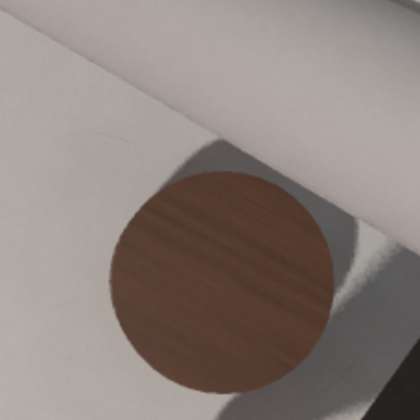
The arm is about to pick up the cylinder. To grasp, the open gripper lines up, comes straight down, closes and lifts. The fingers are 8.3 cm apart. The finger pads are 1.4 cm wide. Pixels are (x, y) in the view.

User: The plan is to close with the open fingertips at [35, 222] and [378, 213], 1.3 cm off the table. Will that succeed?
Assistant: Yes.
